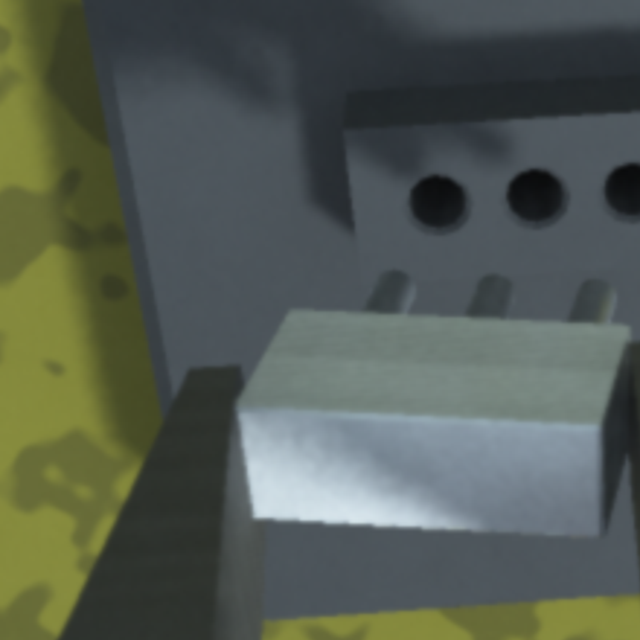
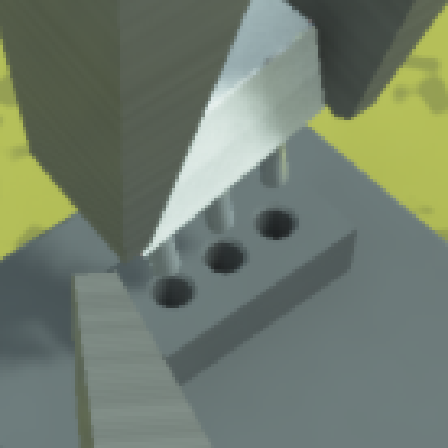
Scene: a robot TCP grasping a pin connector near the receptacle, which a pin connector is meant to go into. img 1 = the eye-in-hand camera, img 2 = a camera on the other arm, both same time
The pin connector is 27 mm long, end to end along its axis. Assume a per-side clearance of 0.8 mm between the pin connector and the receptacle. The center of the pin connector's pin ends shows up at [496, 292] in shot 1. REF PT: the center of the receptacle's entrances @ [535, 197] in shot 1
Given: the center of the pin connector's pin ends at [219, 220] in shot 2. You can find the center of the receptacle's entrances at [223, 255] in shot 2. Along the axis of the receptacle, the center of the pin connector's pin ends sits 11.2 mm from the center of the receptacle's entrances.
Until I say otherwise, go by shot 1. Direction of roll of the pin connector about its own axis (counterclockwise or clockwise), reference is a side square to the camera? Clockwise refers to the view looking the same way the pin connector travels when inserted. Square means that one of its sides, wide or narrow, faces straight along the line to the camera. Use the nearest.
Counterclockwise

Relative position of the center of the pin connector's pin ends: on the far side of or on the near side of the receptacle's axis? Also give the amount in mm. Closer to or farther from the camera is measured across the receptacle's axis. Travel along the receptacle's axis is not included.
Far side, 3 mm

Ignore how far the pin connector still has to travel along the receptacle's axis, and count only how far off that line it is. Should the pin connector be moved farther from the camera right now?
No

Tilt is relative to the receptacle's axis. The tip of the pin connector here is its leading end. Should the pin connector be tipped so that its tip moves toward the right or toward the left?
Its tip should move toward the left.

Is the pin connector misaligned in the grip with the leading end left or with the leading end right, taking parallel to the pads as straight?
Right
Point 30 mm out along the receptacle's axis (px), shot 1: [552, 382]
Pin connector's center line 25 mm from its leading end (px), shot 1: [425, 462]
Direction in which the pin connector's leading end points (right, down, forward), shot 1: [0.13, -0.58, 0.81]
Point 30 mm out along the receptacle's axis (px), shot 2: [240, 69]
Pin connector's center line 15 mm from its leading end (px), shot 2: [203, 143]
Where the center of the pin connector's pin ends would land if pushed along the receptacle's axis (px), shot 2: [214, 284]
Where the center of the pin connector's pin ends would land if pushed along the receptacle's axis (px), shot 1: [492, 228]

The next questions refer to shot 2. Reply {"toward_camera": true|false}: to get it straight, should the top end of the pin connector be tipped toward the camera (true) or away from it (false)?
{"toward_camera": false}

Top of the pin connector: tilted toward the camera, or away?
Toward
